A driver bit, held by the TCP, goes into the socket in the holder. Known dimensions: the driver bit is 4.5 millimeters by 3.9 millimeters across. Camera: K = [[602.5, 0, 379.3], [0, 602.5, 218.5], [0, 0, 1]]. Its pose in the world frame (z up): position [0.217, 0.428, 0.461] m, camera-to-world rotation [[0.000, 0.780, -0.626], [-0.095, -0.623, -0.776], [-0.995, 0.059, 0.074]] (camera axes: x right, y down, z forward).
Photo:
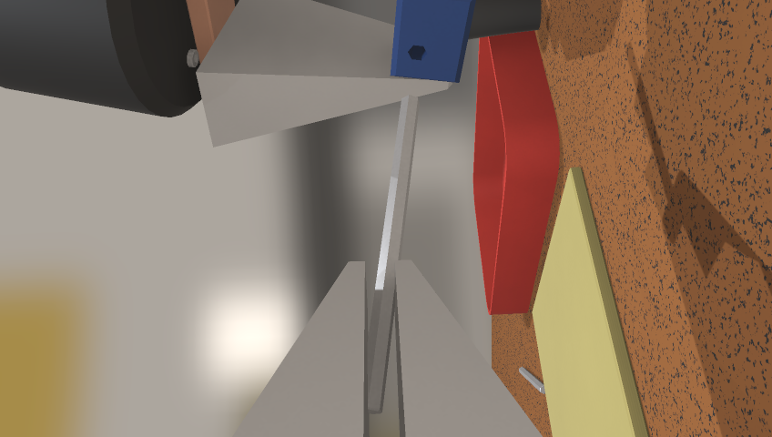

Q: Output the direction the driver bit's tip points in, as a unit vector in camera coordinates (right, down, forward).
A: [0.13, -0.86, 0.49]
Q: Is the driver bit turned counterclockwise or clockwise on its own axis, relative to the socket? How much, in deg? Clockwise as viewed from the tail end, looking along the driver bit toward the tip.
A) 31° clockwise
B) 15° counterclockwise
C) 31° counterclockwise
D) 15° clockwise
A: D
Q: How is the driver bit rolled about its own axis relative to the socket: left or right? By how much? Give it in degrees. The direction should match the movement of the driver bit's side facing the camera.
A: 15° right
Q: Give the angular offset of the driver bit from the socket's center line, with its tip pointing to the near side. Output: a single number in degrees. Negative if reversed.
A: 8
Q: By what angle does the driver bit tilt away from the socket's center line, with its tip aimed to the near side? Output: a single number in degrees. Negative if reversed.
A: 8
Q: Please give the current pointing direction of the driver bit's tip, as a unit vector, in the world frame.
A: [-0.98, 0.15, -0.14]
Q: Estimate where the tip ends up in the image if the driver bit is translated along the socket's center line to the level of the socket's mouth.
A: (415, 53)
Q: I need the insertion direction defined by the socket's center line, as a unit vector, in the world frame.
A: [-1.00, 0.01, -0.09]
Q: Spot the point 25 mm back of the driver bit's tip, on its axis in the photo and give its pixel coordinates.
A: (399, 188)
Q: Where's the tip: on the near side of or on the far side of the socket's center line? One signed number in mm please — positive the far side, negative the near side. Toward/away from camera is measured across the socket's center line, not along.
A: 0.2
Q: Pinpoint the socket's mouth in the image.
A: (417, 52)
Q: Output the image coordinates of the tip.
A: (410, 100)
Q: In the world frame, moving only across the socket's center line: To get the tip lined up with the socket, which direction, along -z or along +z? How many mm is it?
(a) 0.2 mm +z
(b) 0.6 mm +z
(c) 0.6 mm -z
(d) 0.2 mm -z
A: c
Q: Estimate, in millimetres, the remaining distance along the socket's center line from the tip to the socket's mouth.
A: 18.2 mm
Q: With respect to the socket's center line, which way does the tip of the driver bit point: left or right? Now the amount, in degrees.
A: 2° right
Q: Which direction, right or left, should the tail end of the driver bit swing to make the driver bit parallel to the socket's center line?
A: right
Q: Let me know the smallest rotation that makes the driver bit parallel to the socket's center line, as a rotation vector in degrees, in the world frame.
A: [-1, 3, 8]
